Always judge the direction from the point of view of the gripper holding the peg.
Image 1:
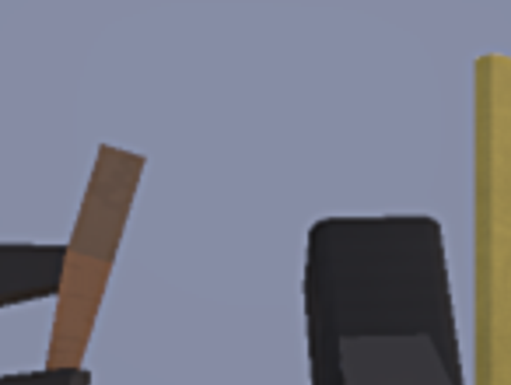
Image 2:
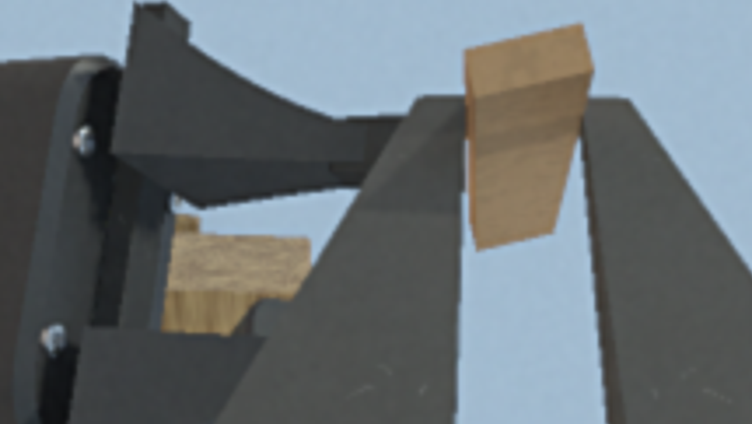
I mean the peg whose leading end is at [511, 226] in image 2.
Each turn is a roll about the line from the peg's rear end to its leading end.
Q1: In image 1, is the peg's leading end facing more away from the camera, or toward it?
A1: Toward

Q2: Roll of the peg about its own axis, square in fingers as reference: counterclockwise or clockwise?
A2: Counterclockwise
